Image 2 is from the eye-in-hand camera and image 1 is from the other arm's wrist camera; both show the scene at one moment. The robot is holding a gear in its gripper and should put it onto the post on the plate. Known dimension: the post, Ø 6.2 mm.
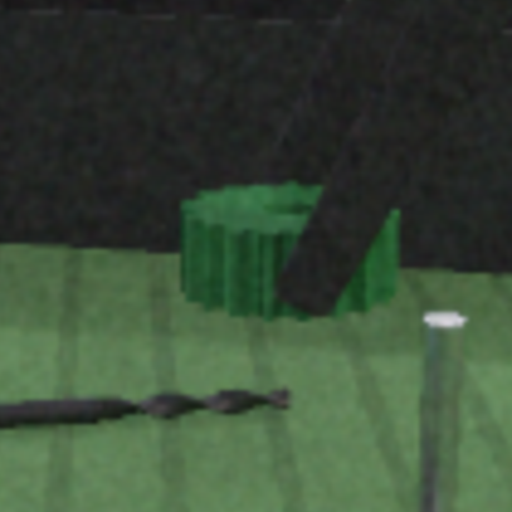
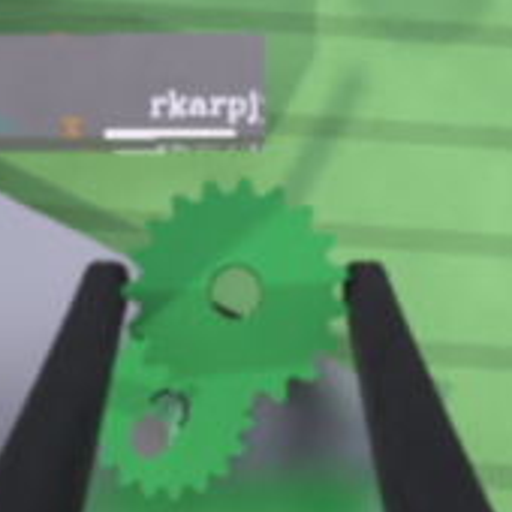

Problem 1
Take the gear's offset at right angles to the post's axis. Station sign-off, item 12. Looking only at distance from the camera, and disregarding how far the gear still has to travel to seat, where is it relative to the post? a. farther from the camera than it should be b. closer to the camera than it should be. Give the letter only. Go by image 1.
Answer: a
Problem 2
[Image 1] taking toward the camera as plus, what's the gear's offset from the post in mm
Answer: -9.0 mm
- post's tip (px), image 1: [444, 319]
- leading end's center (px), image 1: [288, 290]
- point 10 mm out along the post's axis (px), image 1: [446, 254]
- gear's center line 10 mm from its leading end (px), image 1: [288, 227]
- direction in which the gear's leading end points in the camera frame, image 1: [-0.01, 0.94, 0.35]
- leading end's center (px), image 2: [235, 292]
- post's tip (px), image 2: [149, 437]
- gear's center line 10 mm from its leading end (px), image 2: [235, 291]
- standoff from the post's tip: 1.3 mm
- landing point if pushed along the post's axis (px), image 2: [235, 292]
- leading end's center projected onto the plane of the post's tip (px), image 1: [287, 299]
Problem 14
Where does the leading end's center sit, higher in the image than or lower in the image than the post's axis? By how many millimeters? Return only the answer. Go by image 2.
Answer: higher, 21.5 mm
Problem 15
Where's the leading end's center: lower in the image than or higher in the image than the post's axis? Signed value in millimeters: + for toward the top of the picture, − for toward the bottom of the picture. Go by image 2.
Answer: +21.5
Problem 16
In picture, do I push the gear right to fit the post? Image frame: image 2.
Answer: No
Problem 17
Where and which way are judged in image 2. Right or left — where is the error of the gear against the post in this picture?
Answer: Right
